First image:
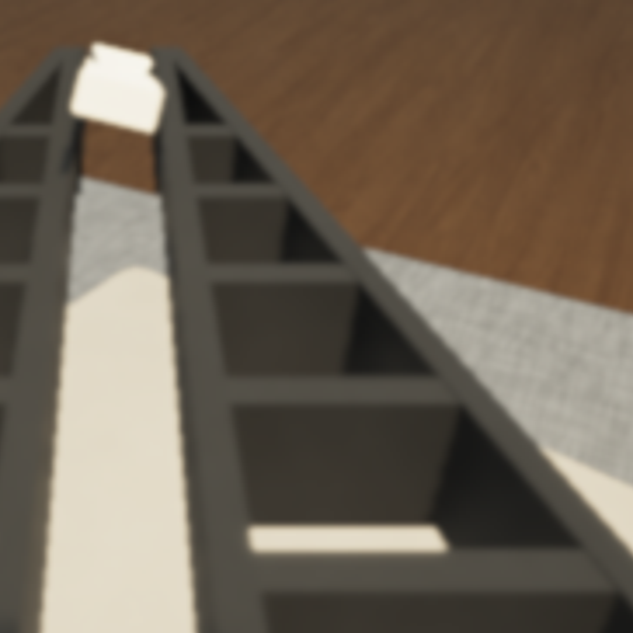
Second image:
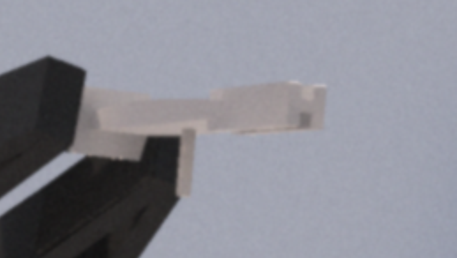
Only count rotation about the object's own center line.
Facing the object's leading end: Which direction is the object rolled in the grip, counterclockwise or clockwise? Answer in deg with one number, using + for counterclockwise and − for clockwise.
14

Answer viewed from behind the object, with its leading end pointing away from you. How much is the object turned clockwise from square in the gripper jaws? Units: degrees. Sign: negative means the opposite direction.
14

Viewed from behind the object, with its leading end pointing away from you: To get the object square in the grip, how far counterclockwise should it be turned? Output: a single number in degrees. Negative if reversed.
14

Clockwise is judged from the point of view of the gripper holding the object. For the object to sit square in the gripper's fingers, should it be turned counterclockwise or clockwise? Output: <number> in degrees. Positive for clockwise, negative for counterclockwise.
-14
